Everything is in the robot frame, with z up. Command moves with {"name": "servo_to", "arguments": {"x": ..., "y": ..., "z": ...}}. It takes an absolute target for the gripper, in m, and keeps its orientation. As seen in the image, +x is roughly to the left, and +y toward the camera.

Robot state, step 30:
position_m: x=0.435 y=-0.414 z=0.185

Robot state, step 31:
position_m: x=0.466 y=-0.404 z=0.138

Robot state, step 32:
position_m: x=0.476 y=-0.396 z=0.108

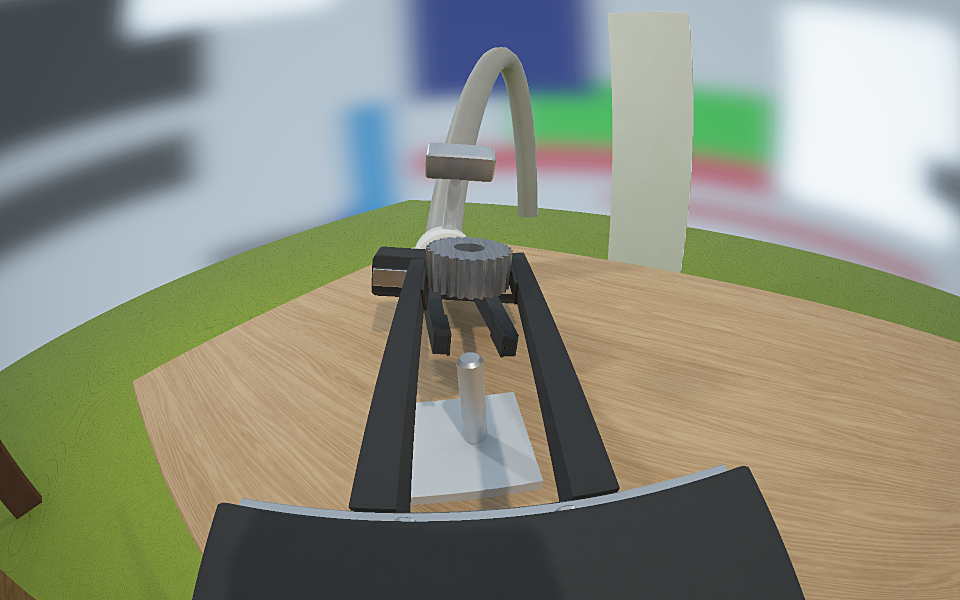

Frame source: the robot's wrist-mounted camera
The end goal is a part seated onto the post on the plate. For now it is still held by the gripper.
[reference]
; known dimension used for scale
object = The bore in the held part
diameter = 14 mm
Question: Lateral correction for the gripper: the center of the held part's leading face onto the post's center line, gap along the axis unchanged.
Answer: {"name": "servo_to", "arguments": {"x": 0.478, "y": -0.391, "z": 0.108}}
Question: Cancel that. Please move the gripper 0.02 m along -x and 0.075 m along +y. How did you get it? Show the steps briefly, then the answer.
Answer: Now at x=0.476 y=-0.396 z=0.108
Move by x=-0.020 y=0.075 z=0.000
x: 0.476 - 0.020 = 0.456
y: -0.396 + 0.075 = -0.321
z: 0.108 + 0.000 = 0.108
Answer: {"name": "servo_to", "arguments": {"x": 0.456, "y": -0.321, "z": 0.108}}
